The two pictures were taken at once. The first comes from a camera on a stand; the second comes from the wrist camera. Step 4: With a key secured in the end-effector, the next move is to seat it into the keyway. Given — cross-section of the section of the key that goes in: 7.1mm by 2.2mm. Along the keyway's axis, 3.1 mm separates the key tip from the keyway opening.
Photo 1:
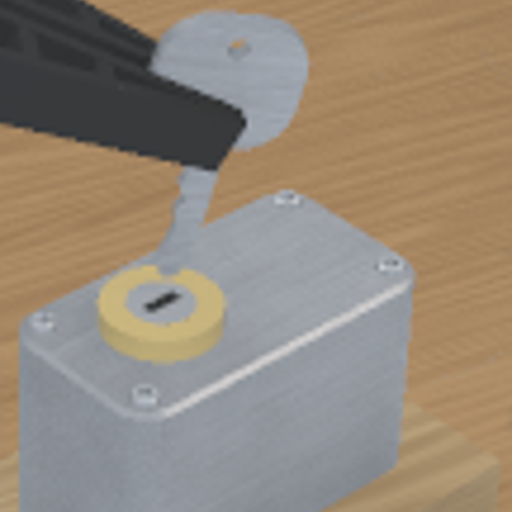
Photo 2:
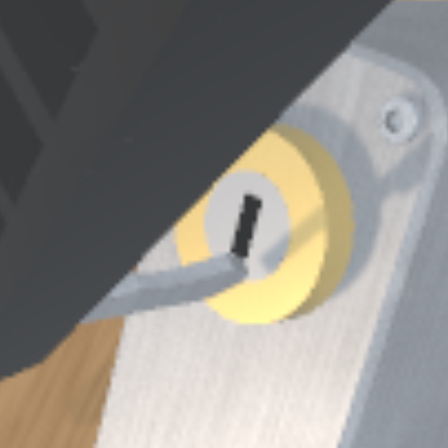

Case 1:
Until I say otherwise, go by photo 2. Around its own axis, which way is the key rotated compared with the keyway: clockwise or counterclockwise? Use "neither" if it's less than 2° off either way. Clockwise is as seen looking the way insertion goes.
Clockwise
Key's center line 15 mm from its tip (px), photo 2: [130, 291]
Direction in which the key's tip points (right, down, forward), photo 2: [0.89, -0.18, 0.41]
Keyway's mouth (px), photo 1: [161, 302]
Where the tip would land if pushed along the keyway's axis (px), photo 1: [164, 286]
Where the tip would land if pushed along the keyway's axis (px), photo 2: [259, 267]
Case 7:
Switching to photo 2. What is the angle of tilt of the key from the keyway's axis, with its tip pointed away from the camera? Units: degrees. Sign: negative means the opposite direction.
-12.5
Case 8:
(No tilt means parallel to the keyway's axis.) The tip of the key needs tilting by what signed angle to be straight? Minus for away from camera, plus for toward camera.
-12.5°
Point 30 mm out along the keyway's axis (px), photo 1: [166, 165]
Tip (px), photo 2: [241, 270]
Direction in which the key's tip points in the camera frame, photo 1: [-0.21, 0.76, 0.62]
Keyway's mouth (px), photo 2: [246, 226]
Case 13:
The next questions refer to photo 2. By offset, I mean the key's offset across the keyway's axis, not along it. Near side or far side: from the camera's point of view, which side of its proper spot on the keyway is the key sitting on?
Near side
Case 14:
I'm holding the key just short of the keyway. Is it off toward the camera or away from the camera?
It's off toward the camera.
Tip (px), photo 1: [165, 272]
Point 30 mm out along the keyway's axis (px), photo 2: [52, 253]
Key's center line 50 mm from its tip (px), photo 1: [234, 54]
